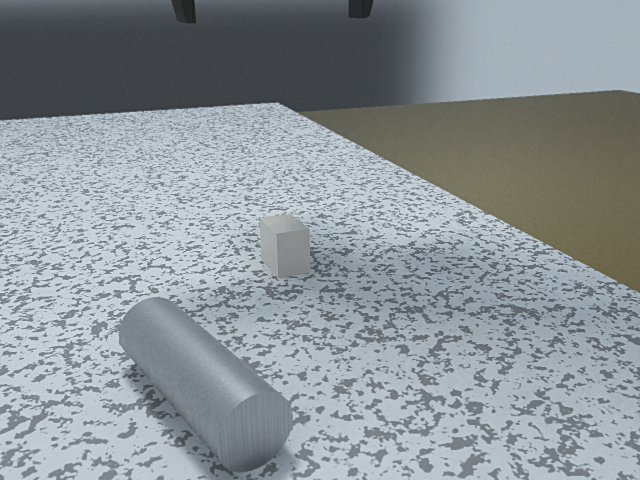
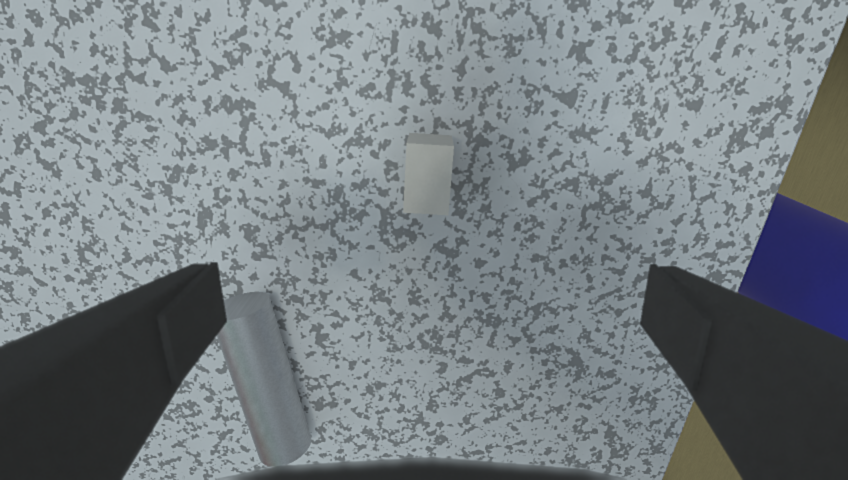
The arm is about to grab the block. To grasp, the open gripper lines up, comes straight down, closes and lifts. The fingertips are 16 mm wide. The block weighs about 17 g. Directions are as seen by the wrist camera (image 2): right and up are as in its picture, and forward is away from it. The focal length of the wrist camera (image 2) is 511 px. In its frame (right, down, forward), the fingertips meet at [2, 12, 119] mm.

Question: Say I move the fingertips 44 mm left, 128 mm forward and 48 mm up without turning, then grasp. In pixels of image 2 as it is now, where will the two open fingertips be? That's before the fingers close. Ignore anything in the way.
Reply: [235, 166] and [437, 166]

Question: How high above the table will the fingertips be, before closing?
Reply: 11 mm

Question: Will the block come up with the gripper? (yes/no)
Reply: no
